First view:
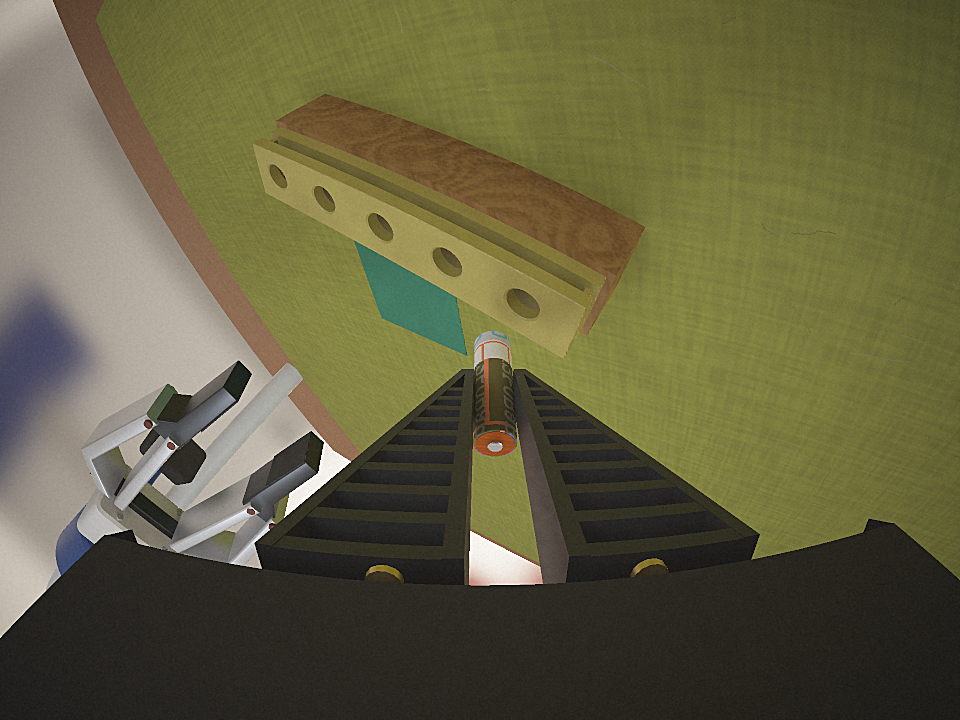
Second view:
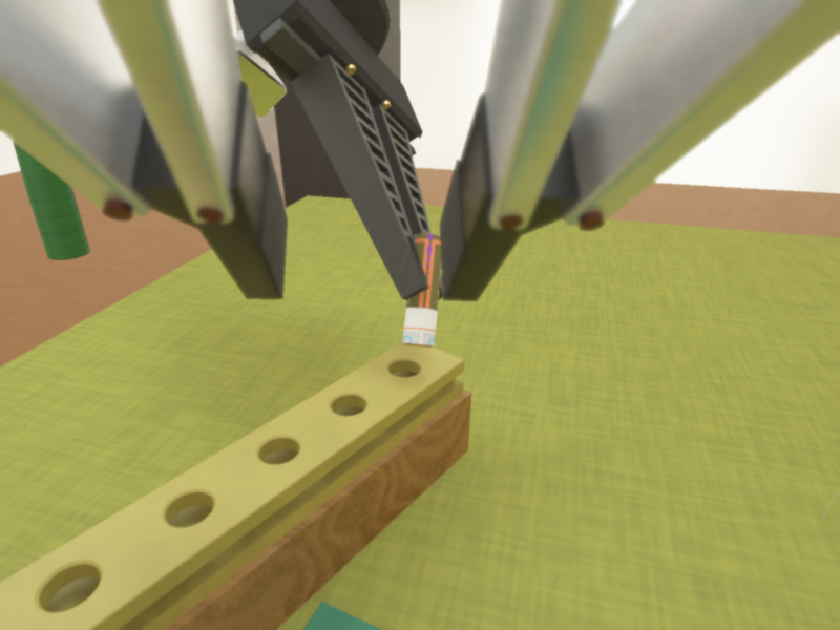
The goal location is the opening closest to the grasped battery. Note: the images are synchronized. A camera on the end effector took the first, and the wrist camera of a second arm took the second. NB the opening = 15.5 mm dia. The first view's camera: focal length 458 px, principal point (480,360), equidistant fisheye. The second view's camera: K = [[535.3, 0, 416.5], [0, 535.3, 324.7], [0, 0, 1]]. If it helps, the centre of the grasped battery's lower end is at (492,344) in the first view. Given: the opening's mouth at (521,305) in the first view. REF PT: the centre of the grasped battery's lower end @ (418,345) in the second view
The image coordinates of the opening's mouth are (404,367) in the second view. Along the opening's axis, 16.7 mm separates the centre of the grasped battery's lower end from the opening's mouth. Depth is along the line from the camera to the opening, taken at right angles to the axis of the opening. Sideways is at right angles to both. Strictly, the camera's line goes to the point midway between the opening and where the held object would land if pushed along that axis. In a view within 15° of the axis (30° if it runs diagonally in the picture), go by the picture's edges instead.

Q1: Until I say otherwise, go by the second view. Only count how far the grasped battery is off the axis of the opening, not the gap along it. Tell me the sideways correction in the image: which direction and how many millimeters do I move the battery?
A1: Left, 6.3 mm
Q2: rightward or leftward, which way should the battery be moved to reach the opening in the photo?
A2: leftward
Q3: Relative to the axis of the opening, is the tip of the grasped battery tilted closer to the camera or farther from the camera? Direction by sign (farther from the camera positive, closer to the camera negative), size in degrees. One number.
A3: -34
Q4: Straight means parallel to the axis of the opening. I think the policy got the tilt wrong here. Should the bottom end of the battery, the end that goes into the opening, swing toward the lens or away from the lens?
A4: away
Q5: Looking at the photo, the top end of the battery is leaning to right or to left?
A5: right
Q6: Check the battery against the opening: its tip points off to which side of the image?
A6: Left
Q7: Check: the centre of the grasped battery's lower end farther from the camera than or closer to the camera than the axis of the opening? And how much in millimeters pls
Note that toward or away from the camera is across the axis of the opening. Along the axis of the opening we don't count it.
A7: 8.0 mm closer
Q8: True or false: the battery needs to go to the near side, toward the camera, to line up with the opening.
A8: False
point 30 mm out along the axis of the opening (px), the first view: (481,356)
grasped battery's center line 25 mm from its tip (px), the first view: (493,388)
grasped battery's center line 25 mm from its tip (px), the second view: (423,291)
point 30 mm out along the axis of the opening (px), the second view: (404,311)
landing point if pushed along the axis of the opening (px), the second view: (418,376)
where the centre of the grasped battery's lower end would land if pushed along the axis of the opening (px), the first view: (513,317)
